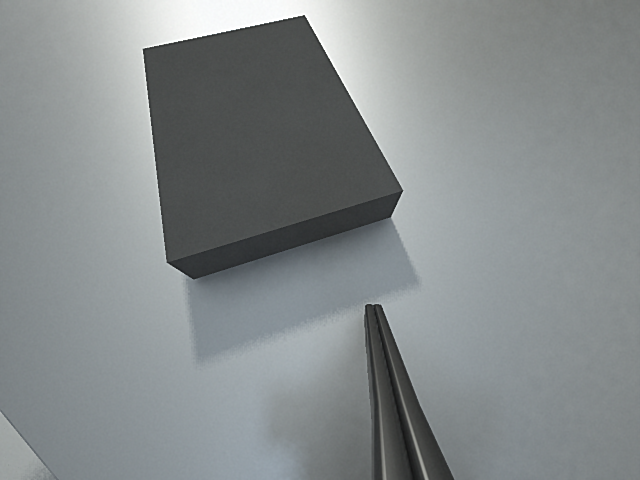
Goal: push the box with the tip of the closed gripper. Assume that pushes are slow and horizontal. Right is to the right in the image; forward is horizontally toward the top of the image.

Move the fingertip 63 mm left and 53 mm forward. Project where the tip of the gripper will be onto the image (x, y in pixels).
(250, 214)

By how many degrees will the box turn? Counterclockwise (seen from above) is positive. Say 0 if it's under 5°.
-11
